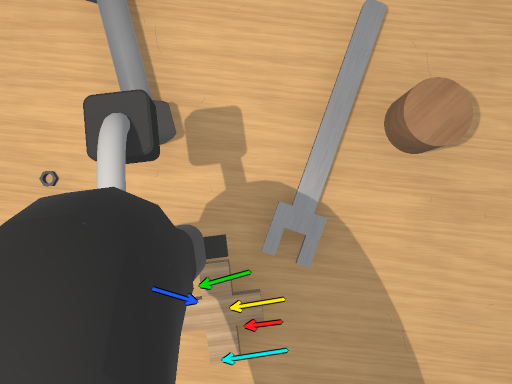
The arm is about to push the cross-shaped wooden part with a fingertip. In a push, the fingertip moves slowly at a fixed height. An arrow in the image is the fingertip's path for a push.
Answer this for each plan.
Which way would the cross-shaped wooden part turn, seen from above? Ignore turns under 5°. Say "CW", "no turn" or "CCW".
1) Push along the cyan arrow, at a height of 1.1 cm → CW
